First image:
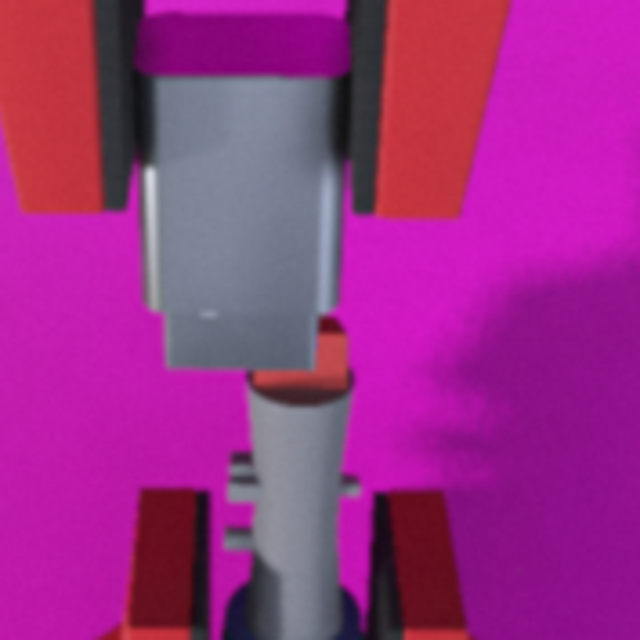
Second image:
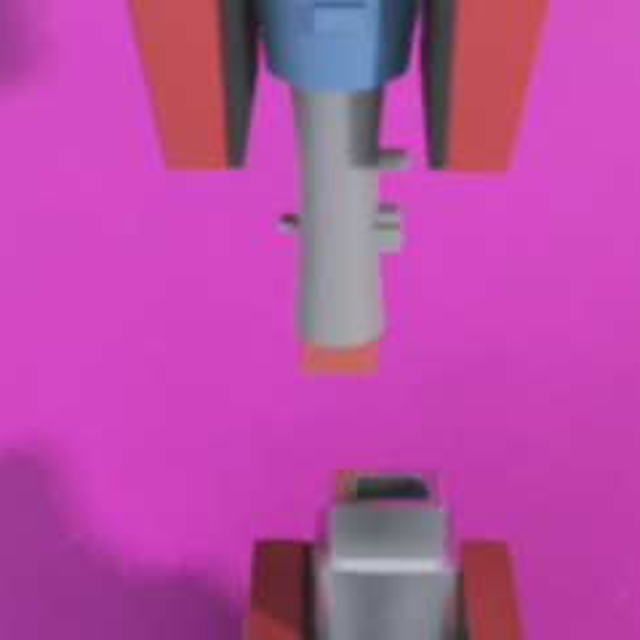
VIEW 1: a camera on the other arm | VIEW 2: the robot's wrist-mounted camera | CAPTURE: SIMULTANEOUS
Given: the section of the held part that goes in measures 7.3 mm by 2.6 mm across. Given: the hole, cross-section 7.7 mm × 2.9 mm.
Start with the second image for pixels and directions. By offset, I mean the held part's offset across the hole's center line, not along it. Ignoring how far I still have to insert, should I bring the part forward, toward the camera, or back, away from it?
I should bring it forward.
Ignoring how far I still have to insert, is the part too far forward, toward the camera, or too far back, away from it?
It's too far back.
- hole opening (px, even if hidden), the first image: (241, 348)
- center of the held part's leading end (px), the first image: (302, 324)
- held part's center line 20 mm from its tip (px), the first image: (296, 514)
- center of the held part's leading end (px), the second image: (337, 366)
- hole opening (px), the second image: (386, 486)
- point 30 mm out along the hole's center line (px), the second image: (394, 204)
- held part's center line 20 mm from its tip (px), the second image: (337, 188)
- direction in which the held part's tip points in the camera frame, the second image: [0.02, 0.88, 0.47]
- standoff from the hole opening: 5.7 mm
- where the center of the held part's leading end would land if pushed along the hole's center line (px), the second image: (337, 412)
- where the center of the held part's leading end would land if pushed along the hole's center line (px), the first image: (304, 264)
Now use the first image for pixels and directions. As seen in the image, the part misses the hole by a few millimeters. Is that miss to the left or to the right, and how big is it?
To the right, 4.5 mm
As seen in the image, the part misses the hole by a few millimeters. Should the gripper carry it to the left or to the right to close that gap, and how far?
To the left, 4.5 mm
